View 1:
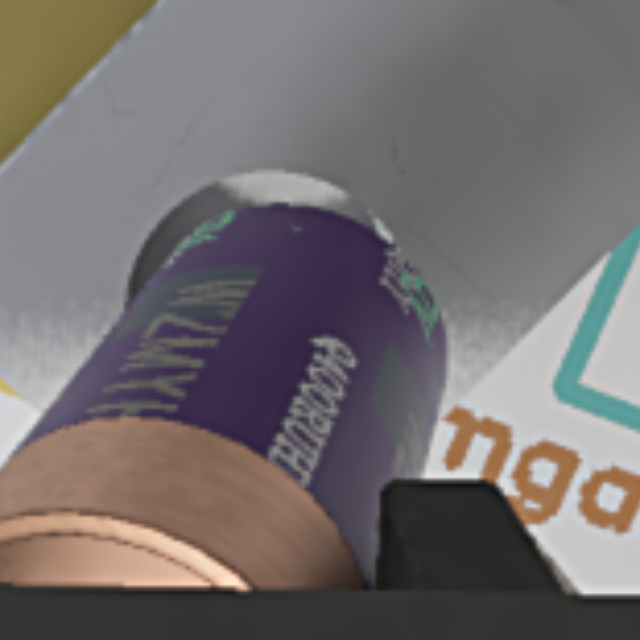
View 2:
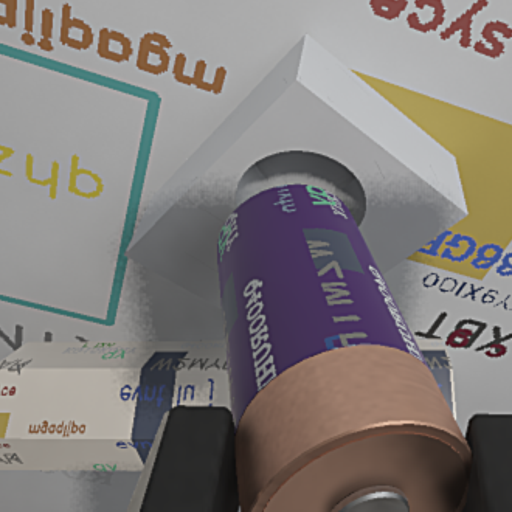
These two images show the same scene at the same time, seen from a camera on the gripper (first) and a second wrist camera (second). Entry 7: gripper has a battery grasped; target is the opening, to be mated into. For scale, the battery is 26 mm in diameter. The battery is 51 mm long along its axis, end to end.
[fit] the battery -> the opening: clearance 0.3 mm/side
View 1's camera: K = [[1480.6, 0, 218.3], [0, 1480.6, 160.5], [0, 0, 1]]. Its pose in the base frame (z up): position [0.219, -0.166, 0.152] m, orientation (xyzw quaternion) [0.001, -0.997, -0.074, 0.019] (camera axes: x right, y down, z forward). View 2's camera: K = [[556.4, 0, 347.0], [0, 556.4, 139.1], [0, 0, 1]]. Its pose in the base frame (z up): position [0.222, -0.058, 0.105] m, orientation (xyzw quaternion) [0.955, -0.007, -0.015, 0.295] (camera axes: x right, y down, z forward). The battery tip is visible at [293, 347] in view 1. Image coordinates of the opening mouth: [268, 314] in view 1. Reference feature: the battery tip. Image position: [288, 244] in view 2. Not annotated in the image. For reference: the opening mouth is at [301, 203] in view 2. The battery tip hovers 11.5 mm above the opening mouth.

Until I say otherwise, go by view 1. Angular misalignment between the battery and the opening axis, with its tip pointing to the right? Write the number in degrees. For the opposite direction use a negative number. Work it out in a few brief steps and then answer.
Tip at [293, 347]
30 mm back along its center line: [200, 534]
If it were straight, that would be at [335, 475]
The difference has a component of 147.2 px to the left
At about 15.44 px/mm, that's 147.2 / 15.44 = 9.5 mm
Its tail end leans asin(9.5 / 30) = 18° that way, so its tip points to the right
=> 18
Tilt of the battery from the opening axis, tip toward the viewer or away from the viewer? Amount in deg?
Toward, 4 degrees
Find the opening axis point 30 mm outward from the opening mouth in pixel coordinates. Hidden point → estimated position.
[298, 419]
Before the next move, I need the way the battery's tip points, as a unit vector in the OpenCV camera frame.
[0.25, -0.29, 0.92]
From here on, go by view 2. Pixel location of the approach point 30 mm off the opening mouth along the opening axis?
[283, 328]
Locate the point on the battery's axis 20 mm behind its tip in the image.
[309, 318]
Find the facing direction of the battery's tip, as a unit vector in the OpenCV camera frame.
[-0.26, -0.41, 0.88]
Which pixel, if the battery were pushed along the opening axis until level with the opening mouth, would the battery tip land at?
[294, 204]
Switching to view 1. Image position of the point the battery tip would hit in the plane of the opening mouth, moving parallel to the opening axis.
[283, 313]
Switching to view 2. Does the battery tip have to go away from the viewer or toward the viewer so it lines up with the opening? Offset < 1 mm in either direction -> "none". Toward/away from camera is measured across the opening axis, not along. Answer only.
none
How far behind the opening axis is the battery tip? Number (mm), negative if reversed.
0.3
